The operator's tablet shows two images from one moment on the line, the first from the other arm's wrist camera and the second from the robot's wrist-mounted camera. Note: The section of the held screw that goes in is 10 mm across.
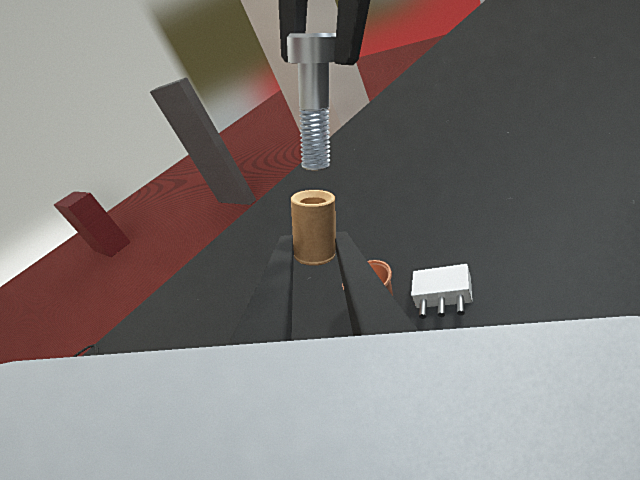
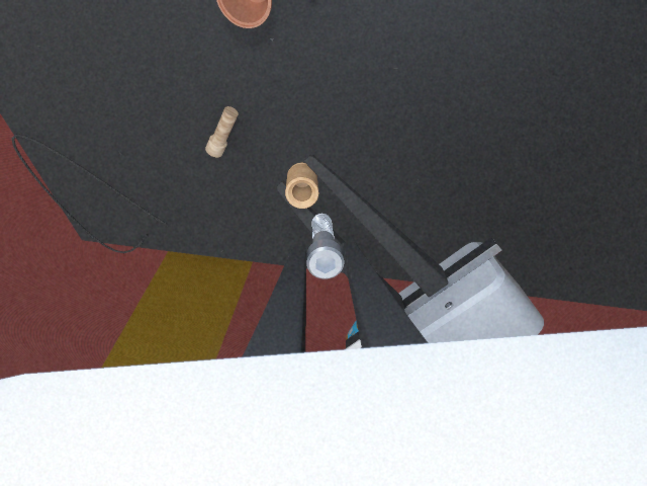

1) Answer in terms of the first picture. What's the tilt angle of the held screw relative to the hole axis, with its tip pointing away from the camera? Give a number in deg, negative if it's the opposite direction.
0
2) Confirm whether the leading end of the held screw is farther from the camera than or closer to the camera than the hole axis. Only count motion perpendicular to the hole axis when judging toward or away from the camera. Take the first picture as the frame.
closer
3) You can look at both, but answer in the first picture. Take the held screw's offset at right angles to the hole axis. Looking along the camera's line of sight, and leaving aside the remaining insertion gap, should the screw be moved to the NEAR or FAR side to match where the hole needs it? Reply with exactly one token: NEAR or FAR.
FAR
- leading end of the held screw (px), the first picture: (315, 166)
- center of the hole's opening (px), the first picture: (312, 197)
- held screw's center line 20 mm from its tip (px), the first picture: (314, 106)
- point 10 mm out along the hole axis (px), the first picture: (312, 172)
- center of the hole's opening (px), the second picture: (302, 193)
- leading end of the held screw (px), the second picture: (321, 222)
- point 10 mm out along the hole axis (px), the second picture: (302, 200)
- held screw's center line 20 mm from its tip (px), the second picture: (323, 240)
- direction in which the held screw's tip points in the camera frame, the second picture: [-0.04, -0.47, 0.88]
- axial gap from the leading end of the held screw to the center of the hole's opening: 16.3 mm
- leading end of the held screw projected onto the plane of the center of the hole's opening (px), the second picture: (320, 209)
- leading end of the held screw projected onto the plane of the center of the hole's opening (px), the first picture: (316, 210)
